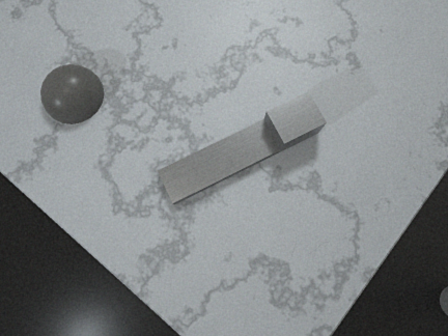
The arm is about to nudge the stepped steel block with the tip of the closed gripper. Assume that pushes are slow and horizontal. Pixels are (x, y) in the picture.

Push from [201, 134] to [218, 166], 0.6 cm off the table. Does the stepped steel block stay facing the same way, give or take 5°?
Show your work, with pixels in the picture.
In the picture, it goes mostly down.
The center of mass is at [259, 140].
The push's line passes left of the center of mass.
Pushing down, left of the center of mass, turns it counterclockwise.
Answer: No.
